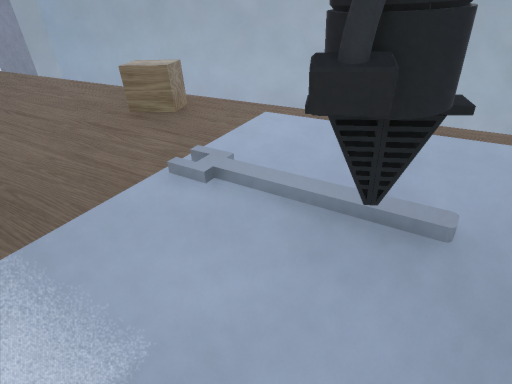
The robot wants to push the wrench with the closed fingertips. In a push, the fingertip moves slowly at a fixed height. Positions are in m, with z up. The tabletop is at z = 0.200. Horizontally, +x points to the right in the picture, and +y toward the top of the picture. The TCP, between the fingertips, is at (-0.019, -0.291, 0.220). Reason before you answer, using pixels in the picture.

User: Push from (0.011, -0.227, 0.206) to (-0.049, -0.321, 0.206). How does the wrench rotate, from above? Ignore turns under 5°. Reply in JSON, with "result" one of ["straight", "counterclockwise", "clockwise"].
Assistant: Center of mass: (279, 182)
Path: (380, 173) to (334, 242)
Looking along the push, its line passes 0.073 m left of the center of mass.
Pushing on the left turns it clockwise.
Answer: {"result": "clockwise"}
